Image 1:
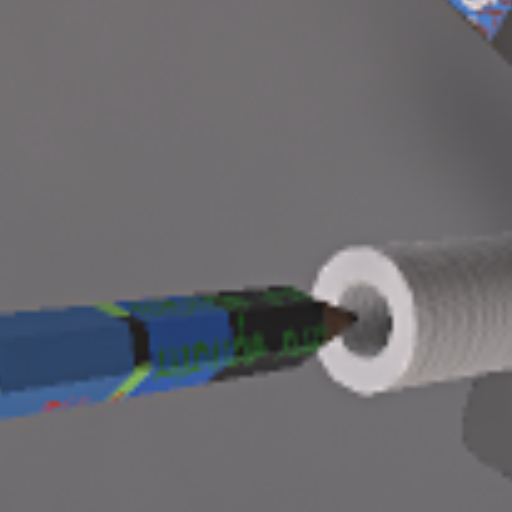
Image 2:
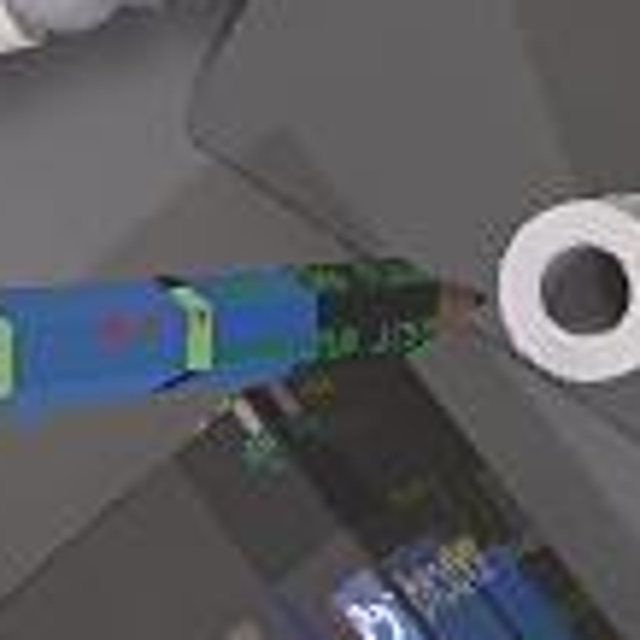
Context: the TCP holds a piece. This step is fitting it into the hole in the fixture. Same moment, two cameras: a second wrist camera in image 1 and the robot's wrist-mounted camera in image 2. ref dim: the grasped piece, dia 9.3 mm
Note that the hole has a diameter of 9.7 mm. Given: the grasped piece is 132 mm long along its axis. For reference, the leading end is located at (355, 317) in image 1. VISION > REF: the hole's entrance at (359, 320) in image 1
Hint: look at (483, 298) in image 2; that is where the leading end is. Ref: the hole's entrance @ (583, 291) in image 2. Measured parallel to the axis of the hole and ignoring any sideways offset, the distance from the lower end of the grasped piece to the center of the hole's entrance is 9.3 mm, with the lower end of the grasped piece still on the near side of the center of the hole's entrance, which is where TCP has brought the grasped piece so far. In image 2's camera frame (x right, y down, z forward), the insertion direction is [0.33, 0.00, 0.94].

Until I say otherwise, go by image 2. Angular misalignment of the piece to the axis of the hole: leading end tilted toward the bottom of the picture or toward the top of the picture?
Down
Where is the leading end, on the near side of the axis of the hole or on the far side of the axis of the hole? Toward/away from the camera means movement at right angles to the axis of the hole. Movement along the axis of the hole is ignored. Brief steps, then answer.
Image 2: leading end at (483, 298), hole at (583, 291)
Image 1: leading end at (355, 317), hole at (359, 320)
Let g be the gap along the axis, d the offset away from image 2's camera, and s the offset downward in image 2
s ≈ -2.0 mm
In image 2 it looks 9.7 mm out along the axis: 0.26 g + 0.97 d + 0.02 s = 9.7
In image 1 it looks 0.5 mm out along the axis: 0.68 g - 0.7 d + 0.23 s = 0.5
Solving: g = 9.2 mm, d = 7.6 mm
=> Far side
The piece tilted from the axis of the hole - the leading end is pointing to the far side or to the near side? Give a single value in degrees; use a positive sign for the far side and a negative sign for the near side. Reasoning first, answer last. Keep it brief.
Leading end at (483, 298)
50 mm back along its center line: (165, 333)
If it were straight, that would be at (298, 346)
The difference has a component of 132.7 px to the far side
At about 11.52 px/mm, that's 132.7 / 11.52 = 11.5 mm
Its tail end leans asin(11.5 / 50) = 13° that way, so its leading end points to the near side
=> -13
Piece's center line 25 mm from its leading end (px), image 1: (246, 332)
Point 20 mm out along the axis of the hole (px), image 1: (247, 335)
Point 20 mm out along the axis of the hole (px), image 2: (531, 307)
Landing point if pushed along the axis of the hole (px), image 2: (509, 292)
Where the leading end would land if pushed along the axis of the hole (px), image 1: (405, 311)
